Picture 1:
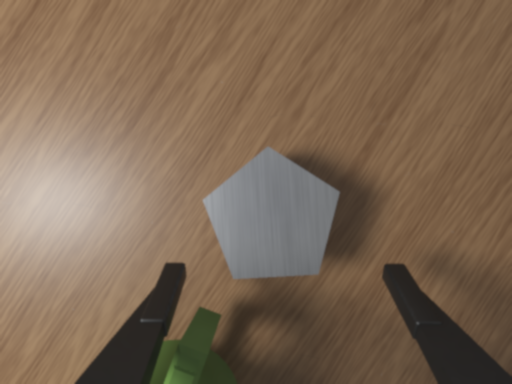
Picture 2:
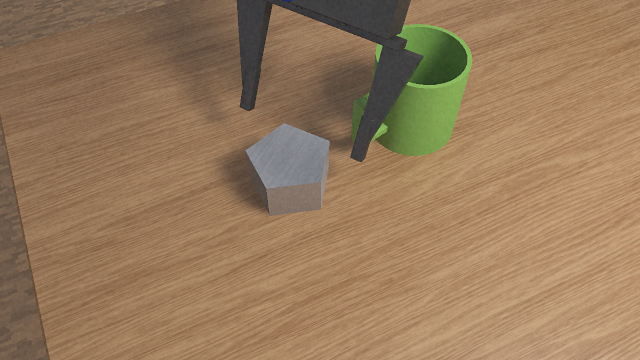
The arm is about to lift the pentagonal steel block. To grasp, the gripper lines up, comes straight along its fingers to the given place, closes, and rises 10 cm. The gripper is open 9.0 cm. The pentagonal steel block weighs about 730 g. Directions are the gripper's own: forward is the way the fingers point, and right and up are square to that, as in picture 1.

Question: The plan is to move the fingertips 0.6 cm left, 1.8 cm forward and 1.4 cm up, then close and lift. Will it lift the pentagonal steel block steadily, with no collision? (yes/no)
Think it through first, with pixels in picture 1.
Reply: Open fingertips: [178, 223] and [361, 223]
Their height above the table: 2.6 cm
Way in: clear.
The fingers overlap it by 1.2 cm from their tips.
Width at the pads: 5.6 cm
Once gripped, the pads press on it about 20° from head-on.
Weight: about 730 g
Center of mass: [271, 215]
The pads can hold that.
Answer: yes

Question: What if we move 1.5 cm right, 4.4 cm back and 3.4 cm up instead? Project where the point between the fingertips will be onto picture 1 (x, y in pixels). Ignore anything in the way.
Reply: [346, 271]

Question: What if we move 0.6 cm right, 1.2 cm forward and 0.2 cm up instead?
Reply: [294, 251]
